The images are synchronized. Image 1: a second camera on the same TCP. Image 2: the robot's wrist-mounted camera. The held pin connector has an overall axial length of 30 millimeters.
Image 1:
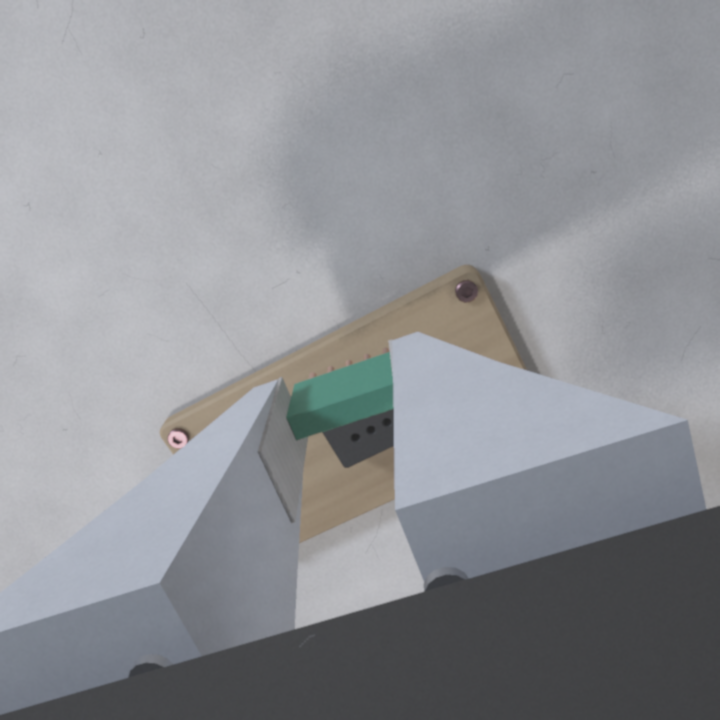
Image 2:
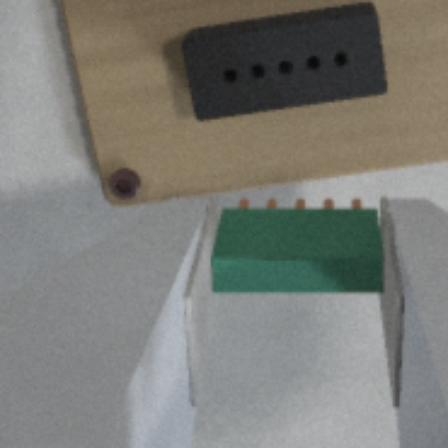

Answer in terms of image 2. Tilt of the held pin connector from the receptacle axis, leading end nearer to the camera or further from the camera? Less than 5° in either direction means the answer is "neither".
neither
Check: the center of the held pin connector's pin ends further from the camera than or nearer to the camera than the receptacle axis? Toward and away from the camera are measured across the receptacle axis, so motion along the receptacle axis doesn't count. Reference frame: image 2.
Further
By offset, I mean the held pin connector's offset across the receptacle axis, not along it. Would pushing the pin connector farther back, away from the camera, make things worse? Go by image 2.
Yes
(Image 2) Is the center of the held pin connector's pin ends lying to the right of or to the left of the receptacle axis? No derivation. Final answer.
Right
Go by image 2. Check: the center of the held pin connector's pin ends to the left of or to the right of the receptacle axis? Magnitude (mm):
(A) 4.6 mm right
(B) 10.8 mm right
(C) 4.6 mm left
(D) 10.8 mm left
A
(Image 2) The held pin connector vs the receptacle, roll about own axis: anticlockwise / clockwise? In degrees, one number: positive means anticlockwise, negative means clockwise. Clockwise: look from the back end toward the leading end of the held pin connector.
-8
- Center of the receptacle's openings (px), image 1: (387, 422)
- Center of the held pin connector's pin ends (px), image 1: (349, 363)
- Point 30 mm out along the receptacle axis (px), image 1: (391, 476)
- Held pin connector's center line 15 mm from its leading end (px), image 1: (347, 385)
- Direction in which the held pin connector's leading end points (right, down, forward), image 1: [0.00, -0.35, 0.94]
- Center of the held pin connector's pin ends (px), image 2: (300, 203)
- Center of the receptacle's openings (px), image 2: (284, 67)
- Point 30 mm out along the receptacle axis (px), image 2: (279, 114)
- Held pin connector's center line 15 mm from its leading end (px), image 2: (299, 236)
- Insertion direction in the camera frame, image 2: [0.00, -0.37, 0.93]
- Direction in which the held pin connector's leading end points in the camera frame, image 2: [0.00, -0.37, 0.93]
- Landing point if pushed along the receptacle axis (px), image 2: (301, 188)
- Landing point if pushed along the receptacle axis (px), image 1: (349, 353)
